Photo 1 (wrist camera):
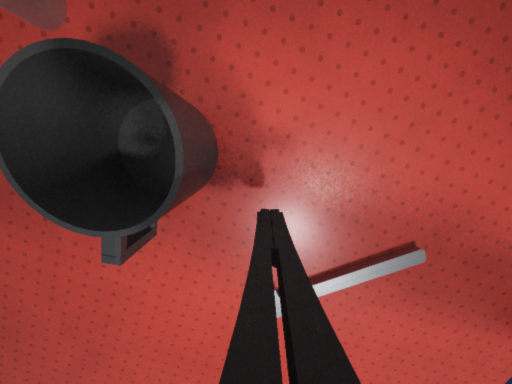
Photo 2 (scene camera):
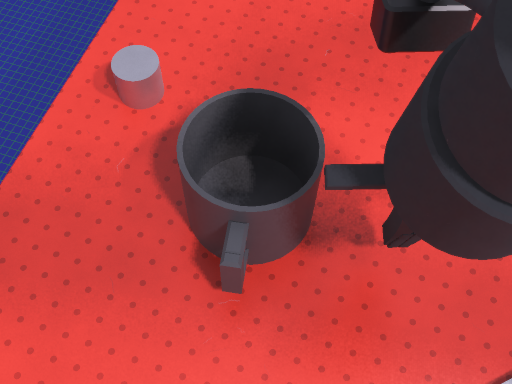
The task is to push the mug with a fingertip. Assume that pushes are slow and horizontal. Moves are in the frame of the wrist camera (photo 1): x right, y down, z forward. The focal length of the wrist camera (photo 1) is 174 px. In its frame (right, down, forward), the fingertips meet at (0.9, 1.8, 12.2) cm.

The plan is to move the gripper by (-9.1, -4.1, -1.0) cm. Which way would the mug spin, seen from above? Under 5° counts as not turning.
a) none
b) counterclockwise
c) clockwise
a

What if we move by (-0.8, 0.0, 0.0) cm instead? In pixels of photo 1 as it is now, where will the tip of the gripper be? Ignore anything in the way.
(258, 217)
